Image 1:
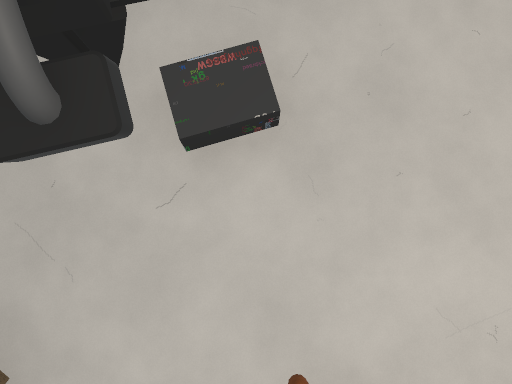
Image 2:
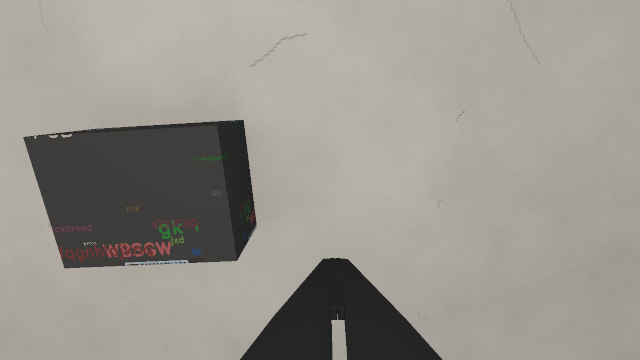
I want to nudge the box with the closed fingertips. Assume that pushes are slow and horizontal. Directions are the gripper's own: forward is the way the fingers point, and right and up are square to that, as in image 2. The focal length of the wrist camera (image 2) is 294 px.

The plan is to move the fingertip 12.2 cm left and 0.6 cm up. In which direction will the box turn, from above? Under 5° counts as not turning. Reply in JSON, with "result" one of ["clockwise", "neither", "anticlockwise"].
{"result": "neither"}
